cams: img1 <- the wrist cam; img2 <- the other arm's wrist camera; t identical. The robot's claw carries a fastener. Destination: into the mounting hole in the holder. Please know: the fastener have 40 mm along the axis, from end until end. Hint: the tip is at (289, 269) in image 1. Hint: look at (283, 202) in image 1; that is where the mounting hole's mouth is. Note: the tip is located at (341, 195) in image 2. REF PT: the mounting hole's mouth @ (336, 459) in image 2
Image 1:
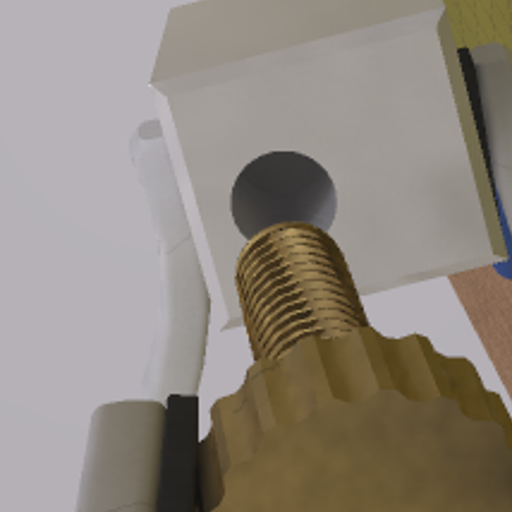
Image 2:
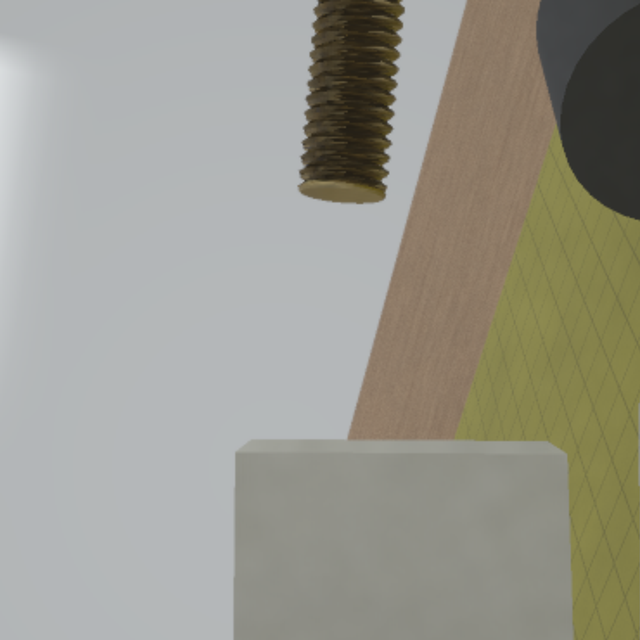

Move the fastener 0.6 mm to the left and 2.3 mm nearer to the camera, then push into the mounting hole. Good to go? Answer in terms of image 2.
Not yet. Tilt the fastener's back end 5.6° to the left and 10.9° further from the camera, pivoting on its tip. Then make that move, and guide it straight in.
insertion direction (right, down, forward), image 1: [0.05, -0.20, 0.98]
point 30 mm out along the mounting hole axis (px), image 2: (335, 183)
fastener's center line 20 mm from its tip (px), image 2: (359, 11)
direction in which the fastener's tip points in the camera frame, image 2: [-0.09, 1.00, 0.03]
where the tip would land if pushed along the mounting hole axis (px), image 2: (342, 463)
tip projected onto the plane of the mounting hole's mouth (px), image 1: (285, 180)
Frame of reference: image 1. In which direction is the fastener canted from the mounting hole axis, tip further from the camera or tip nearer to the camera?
nearer
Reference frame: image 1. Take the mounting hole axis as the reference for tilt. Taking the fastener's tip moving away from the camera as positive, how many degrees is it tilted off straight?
-9.9°
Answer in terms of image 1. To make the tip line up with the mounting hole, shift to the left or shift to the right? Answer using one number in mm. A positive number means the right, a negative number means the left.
-0.3
